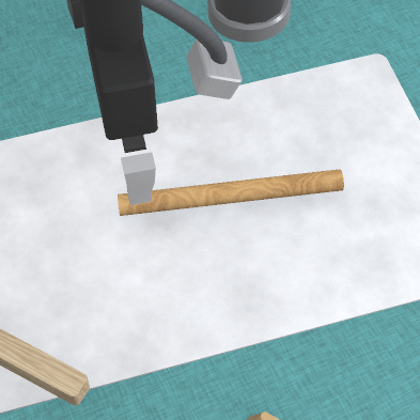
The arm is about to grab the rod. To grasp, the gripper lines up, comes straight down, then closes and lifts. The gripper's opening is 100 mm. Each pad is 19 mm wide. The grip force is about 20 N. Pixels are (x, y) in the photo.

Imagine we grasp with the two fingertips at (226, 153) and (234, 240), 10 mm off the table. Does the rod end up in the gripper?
Yes
